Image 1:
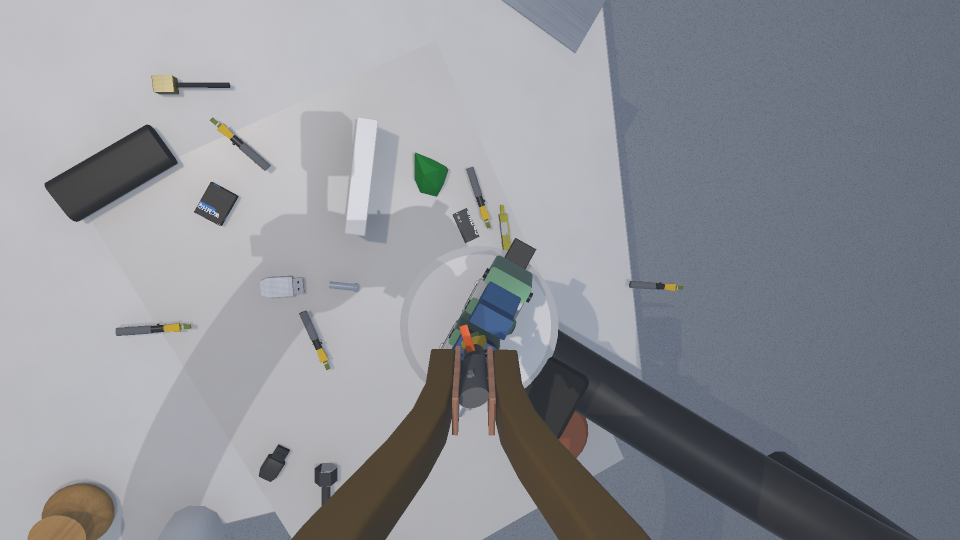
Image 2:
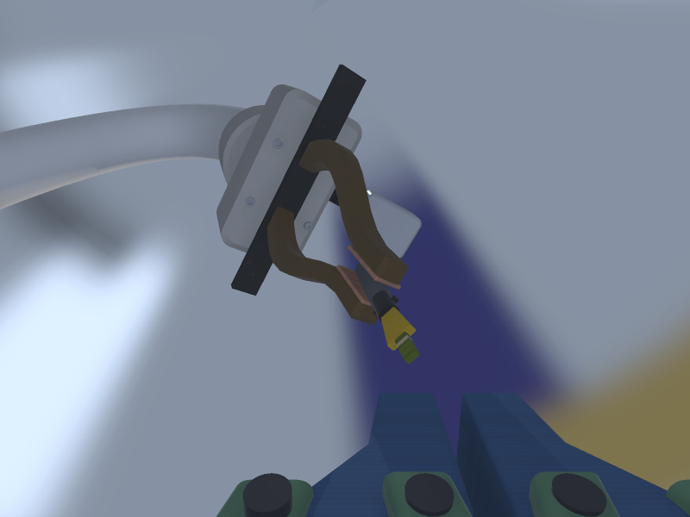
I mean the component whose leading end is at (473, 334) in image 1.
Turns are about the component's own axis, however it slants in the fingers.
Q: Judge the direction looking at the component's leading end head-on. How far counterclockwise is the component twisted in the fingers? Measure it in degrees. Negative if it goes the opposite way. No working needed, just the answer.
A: -18
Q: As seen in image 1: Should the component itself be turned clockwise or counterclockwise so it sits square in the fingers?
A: Clockwise
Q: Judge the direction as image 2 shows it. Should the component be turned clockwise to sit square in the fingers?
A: No
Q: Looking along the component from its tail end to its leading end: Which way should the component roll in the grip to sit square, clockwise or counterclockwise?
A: Clockwise
